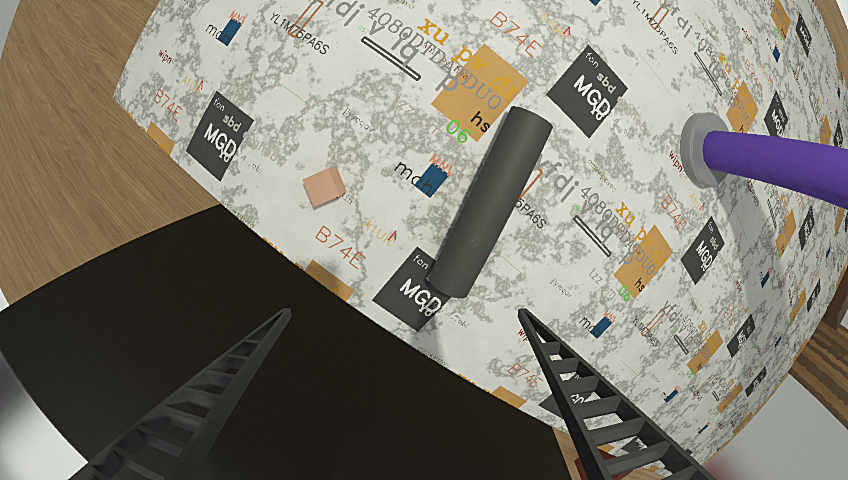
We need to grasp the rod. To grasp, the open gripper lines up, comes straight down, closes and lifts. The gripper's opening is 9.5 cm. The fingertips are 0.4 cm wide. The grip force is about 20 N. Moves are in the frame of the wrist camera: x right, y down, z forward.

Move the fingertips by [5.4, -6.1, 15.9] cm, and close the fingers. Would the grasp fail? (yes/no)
no
